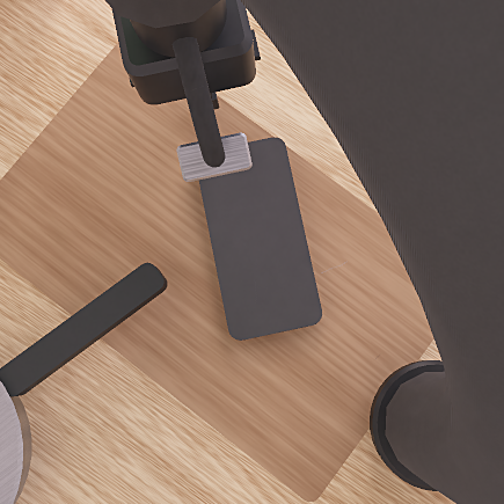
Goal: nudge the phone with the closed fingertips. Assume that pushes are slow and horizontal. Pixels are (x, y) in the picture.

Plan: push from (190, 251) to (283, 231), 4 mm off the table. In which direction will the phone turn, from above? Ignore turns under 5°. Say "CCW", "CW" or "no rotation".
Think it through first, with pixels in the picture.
In the picture, it goes mostly right.
The center of mass is at (258, 237).
The push's line passes through the center of mass.
Pushing right, through the center of mass, slides it with almost no turn.
Answer: no rotation
